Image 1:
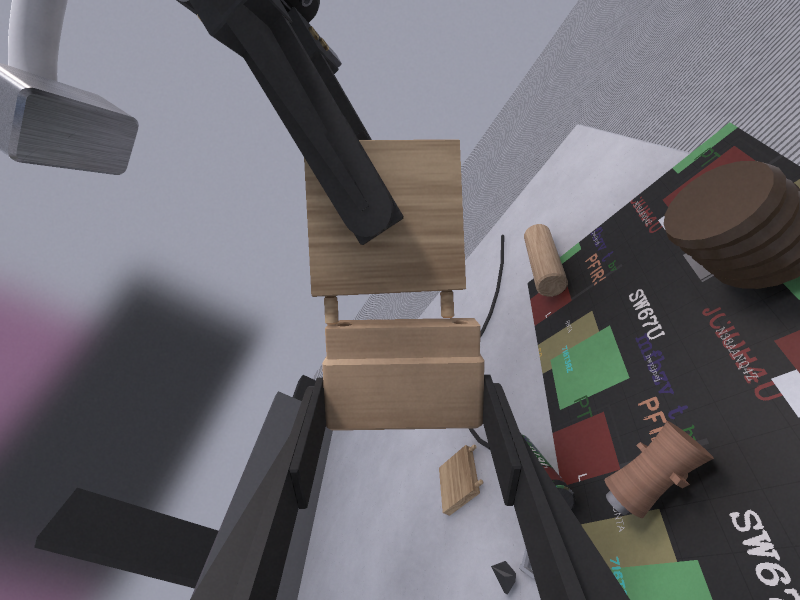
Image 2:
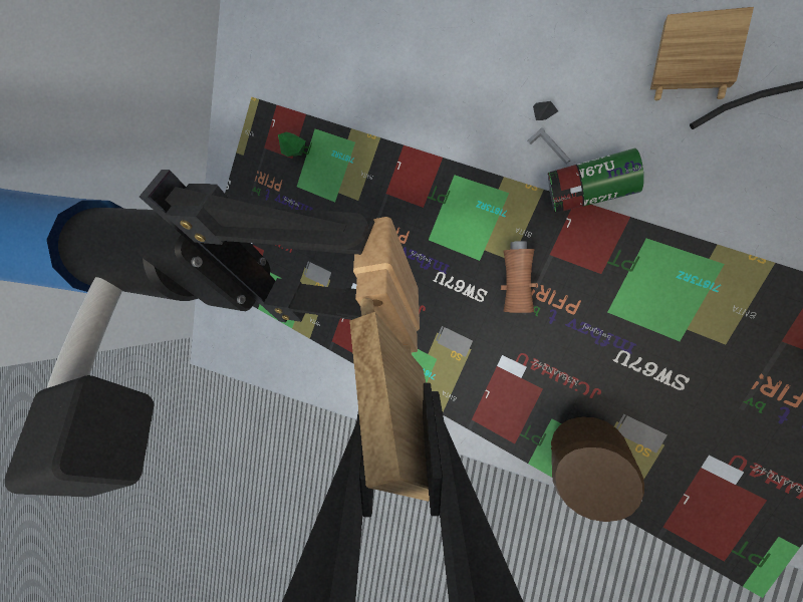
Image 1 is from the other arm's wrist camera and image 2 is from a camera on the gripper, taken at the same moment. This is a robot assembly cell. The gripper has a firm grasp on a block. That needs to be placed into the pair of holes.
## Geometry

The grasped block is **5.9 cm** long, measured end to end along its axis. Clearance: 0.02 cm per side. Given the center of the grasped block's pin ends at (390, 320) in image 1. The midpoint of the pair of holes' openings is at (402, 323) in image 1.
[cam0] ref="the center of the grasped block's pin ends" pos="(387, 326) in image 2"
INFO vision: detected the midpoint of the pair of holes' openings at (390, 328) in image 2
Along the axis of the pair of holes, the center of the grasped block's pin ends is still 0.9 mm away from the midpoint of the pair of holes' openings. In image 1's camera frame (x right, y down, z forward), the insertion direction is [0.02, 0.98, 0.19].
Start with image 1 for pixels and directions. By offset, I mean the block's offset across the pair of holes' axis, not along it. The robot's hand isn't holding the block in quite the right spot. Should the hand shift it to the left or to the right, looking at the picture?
It should shift it to the right.

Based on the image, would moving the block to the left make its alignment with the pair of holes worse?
Yes

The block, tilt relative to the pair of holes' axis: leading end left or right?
Right

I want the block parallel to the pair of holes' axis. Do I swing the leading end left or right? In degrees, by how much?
Left, 2 deg

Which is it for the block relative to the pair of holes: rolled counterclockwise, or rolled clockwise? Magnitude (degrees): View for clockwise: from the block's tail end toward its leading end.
Counterclockwise, 6 deg

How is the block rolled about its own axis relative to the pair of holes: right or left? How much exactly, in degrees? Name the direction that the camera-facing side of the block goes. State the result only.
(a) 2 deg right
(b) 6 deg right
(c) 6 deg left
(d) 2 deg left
b

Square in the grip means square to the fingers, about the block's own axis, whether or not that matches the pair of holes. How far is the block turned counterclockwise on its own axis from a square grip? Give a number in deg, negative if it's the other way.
+21

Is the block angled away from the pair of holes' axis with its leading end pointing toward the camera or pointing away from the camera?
Toward
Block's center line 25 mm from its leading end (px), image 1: (387, 246)
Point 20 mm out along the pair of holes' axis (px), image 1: (401, 263)
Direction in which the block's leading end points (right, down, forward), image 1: [0.05, 1.00, 0.02]
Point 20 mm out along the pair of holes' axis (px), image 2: (390, 376)
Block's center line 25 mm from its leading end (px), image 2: (398, 386)
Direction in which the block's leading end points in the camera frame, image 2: [-0.17, -0.80, 0.58]
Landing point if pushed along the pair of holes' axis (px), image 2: (387, 324)
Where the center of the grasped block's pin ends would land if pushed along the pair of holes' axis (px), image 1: (390, 323)

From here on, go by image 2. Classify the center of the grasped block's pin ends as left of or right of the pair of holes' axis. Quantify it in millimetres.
Left, 1 mm

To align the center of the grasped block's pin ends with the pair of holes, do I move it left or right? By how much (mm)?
Right, 1 mm

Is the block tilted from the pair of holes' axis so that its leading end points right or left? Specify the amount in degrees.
Left, 9 deg

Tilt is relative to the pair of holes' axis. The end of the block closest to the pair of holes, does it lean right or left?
It leans left.
